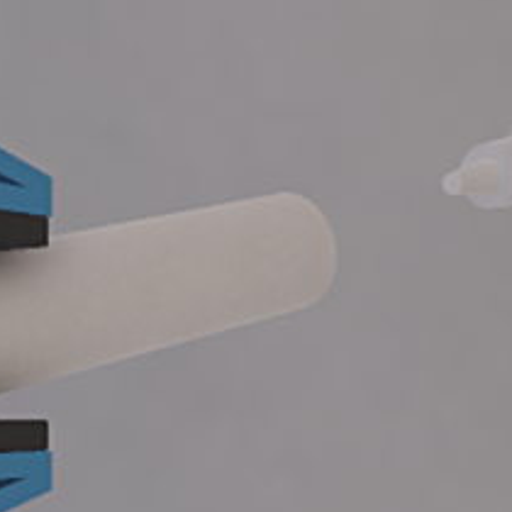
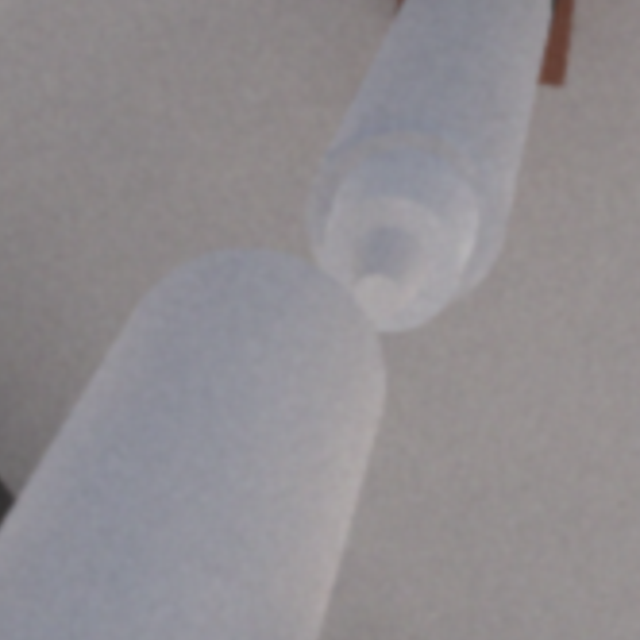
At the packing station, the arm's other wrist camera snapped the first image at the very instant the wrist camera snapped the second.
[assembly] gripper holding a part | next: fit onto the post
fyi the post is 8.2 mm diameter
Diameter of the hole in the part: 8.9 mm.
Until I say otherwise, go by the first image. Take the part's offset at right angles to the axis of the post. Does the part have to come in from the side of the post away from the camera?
Yes

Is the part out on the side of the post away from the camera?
Yes

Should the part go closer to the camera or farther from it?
Closer

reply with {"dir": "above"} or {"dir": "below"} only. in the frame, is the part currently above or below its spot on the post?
{"dir": "below"}

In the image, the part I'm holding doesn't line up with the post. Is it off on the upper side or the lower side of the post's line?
lower

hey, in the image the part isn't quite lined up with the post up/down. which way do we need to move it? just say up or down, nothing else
up
